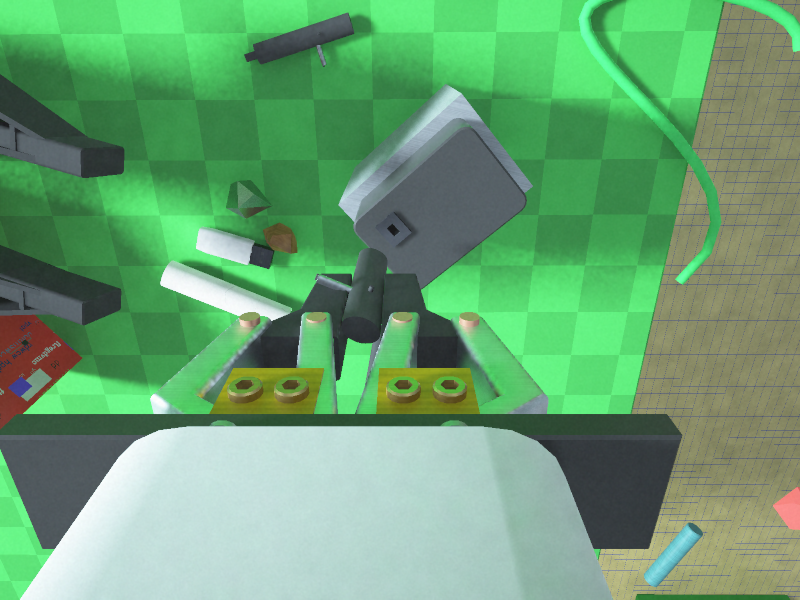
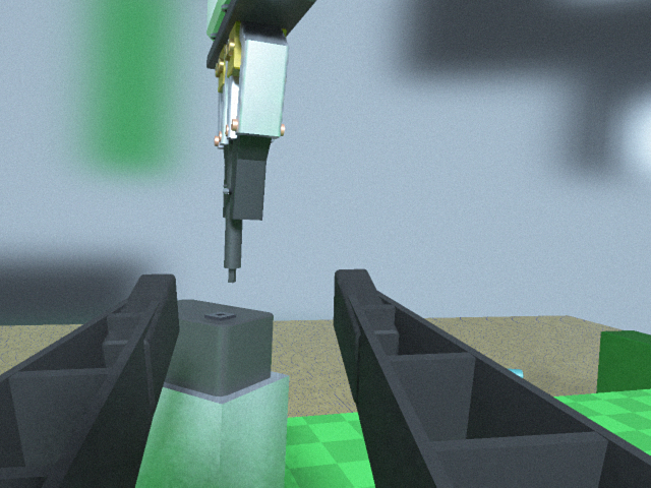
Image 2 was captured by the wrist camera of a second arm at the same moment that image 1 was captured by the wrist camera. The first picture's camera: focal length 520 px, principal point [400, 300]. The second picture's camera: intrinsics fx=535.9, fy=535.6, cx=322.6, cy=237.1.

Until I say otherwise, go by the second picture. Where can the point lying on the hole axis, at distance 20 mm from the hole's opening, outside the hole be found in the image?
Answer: [222, 267]

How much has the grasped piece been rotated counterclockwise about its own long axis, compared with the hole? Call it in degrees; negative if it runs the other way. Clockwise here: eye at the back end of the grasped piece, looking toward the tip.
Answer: 25

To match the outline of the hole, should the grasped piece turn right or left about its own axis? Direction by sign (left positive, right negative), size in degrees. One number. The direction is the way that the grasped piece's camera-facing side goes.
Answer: 25

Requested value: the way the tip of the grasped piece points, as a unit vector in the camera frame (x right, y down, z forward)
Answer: [-0.04, 1.00, 0.06]

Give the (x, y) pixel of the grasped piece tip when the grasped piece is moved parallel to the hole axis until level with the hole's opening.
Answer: [230, 317]

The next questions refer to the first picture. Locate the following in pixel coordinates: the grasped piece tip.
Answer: [374, 252]

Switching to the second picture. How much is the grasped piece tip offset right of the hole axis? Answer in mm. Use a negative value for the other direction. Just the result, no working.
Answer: 4.1

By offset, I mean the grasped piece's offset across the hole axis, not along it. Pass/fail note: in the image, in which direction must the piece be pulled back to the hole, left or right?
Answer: Left

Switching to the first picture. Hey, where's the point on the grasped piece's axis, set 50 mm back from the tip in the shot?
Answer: [362, 319]

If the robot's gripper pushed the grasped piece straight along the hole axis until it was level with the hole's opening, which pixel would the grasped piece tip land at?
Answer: [376, 238]

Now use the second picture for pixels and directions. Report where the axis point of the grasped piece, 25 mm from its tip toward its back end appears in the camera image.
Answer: [234, 221]

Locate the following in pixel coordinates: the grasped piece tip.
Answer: [231, 282]

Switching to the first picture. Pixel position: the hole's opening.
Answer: [393, 230]

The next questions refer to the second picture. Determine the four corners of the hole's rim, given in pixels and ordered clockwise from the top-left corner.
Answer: [215, 314], [221, 313], [226, 314], [219, 315]

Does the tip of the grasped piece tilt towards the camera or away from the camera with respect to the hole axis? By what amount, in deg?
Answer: 0 degrees

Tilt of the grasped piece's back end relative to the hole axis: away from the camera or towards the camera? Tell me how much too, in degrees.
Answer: 0 degrees

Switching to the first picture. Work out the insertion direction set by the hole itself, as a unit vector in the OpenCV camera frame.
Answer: [0.01, -0.42, 0.91]

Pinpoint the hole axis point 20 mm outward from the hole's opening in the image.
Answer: [392, 248]

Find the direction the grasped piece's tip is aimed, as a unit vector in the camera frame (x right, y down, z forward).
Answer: [0.01, -0.41, 0.91]

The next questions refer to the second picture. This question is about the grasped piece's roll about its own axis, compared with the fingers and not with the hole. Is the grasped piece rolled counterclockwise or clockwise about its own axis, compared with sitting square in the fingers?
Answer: clockwise

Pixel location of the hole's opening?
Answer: [220, 314]

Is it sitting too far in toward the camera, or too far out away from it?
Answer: Too far in toward the camera

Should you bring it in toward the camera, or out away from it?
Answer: Out away from it
